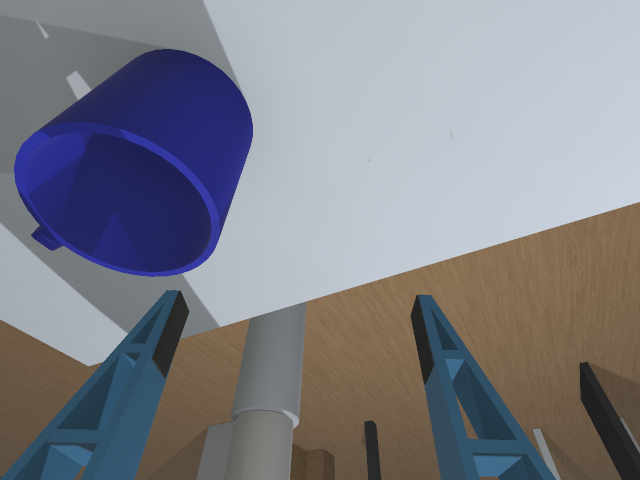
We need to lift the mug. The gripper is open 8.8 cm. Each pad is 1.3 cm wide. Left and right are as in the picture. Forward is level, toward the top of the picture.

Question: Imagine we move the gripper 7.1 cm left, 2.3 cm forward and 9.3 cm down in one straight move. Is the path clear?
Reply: No

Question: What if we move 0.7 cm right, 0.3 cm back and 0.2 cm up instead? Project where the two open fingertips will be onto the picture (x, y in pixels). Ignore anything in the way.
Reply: (204, 310) and (431, 314)

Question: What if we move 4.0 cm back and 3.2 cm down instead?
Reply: (223, 299) and (389, 302)

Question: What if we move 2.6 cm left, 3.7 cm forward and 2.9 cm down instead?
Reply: (116, 178) and (348, 181)

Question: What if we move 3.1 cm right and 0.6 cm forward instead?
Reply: (263, 292) and (500, 296)
